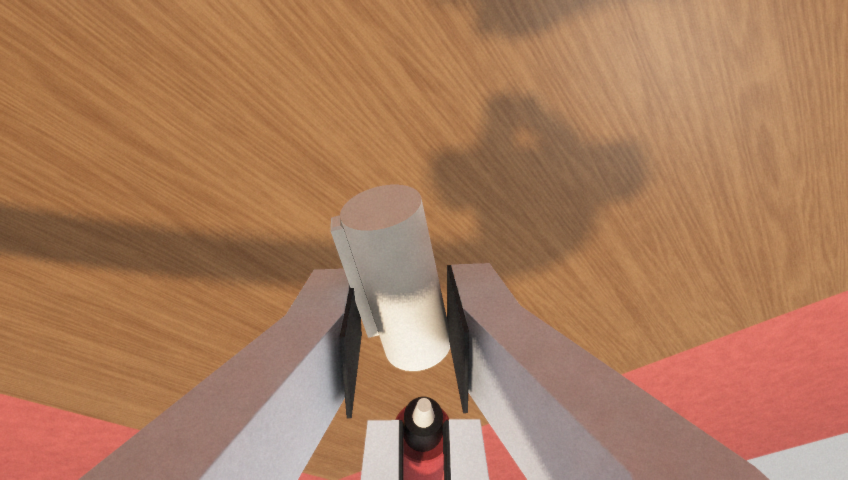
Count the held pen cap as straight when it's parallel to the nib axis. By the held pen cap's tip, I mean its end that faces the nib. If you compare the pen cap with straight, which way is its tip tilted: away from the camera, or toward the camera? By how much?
Toward the camera, 18.4 degrees

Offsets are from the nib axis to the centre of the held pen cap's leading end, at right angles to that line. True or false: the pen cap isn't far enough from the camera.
False

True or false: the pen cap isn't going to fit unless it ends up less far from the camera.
True

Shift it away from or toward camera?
Toward

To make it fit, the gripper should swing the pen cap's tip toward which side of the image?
Left

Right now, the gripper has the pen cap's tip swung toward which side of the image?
Right

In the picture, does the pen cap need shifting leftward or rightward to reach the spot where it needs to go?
It needs shifting rightward.

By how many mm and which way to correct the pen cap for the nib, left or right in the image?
2 mm right
